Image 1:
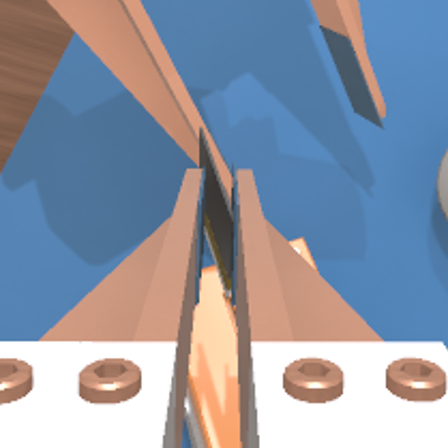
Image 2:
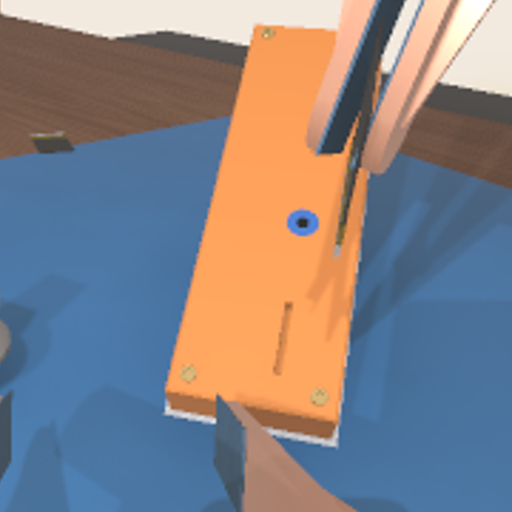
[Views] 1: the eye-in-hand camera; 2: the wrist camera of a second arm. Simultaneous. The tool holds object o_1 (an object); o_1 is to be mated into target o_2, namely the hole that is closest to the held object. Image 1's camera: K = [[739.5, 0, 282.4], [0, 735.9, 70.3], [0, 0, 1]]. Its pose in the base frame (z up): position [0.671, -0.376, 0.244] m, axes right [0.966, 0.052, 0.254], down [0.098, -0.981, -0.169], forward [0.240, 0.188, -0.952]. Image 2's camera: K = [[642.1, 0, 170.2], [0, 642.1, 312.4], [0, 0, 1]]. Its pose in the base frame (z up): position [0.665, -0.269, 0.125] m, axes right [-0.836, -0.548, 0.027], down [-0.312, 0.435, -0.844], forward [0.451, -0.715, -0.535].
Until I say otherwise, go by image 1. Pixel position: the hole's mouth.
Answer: (237, 327)
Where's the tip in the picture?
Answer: (213, 253)
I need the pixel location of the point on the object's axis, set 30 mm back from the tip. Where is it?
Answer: (216, 187)
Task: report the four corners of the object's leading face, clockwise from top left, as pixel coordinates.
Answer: (198, 213), (202, 212), (230, 296), (226, 297)
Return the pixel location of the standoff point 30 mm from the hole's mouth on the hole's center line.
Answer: (241, 282)
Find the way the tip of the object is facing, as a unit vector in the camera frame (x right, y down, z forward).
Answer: [-0.09, 0.62, 0.78]
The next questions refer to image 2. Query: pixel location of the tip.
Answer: (342, 213)
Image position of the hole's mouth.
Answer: (283, 337)
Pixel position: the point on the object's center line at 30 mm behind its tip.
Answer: (369, 93)
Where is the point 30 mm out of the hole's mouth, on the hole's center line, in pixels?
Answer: (289, 283)
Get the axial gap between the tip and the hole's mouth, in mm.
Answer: 56.2 mm
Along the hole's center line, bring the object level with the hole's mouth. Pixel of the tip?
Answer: (315, 334)
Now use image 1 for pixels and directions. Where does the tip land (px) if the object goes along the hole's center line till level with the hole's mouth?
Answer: (212, 344)
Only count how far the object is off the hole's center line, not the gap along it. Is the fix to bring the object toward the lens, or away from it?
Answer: Away from the lens, 5.2 mm.
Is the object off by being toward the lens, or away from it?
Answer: Toward the lens, 5.2 mm.
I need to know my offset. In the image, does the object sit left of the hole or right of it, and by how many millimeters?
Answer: Left of it, 7.0 mm
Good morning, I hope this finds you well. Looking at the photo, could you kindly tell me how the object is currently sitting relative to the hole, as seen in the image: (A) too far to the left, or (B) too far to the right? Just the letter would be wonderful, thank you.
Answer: A
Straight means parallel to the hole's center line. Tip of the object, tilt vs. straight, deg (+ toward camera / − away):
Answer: -2.3°
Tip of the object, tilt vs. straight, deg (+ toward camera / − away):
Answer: -2.3°
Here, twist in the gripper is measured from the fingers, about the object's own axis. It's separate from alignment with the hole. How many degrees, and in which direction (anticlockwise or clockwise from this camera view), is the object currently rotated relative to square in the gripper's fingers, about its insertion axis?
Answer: 18.8°, anticlockwise
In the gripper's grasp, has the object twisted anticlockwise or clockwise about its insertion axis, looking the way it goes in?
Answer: Anticlockwise
